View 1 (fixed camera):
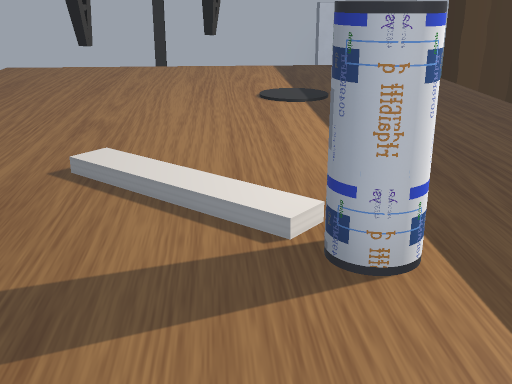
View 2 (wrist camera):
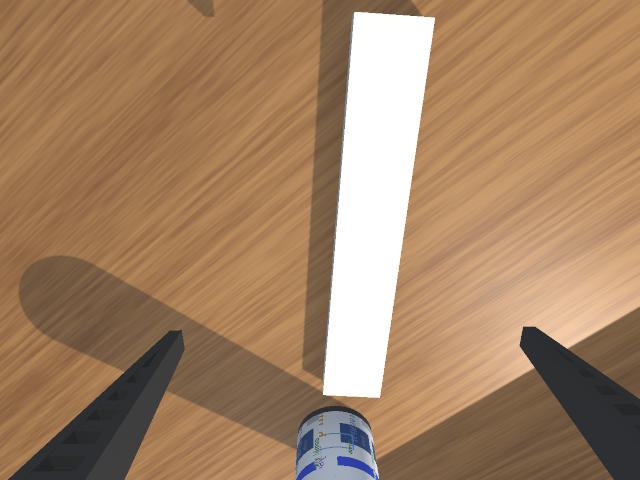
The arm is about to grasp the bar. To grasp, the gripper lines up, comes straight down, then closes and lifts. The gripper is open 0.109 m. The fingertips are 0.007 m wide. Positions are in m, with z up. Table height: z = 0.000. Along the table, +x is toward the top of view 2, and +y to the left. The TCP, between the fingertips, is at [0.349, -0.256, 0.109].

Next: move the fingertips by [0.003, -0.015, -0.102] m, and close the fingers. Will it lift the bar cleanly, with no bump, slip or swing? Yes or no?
Yes
